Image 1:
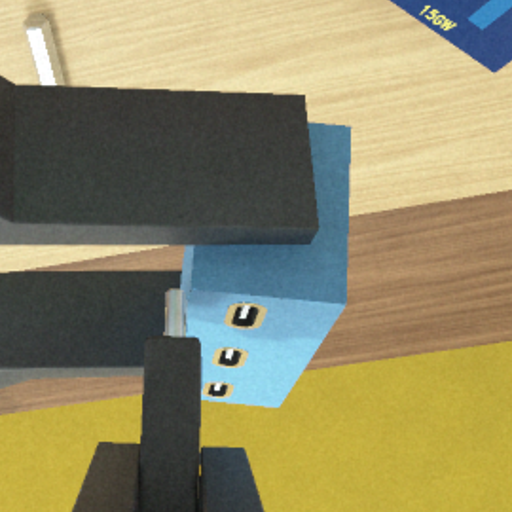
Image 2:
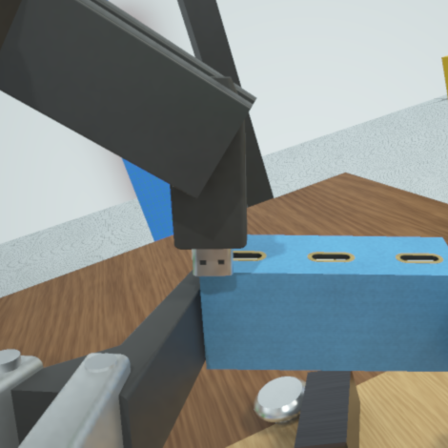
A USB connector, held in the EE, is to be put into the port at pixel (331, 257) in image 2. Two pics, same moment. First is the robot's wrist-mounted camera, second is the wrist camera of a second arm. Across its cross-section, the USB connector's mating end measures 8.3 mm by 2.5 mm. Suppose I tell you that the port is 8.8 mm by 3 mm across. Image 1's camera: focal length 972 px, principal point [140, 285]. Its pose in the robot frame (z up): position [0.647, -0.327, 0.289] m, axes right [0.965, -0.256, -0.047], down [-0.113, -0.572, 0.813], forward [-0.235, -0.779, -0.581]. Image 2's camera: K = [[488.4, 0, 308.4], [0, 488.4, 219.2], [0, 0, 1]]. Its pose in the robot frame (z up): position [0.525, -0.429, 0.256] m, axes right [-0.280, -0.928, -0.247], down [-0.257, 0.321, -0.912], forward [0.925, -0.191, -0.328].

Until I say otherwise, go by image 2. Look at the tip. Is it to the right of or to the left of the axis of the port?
Left
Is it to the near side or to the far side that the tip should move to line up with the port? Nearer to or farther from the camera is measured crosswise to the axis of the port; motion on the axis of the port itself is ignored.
Far side
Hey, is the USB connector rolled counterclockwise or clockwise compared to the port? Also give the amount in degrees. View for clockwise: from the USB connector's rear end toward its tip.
Counterclockwise, 5°
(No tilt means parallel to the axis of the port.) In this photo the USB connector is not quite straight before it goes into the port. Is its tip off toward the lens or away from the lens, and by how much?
Toward the lens, 3°
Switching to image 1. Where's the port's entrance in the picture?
[229, 357]
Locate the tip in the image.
[176, 299]
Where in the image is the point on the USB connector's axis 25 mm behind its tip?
[169, 496]
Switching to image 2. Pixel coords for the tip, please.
[213, 274]
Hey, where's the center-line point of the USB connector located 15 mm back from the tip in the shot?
[210, 205]
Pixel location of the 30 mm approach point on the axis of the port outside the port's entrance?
[336, 125]
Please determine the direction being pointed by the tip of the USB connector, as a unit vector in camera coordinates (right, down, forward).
[-0.02, 0.94, 0.33]
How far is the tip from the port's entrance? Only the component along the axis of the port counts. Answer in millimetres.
0 mm
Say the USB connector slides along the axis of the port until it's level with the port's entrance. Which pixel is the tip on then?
[213, 275]
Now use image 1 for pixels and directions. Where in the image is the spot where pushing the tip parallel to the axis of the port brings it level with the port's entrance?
[177, 297]
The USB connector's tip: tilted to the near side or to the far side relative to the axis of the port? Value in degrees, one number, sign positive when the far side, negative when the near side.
0
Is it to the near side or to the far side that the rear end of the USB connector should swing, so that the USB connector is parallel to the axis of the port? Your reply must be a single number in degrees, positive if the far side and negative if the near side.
0
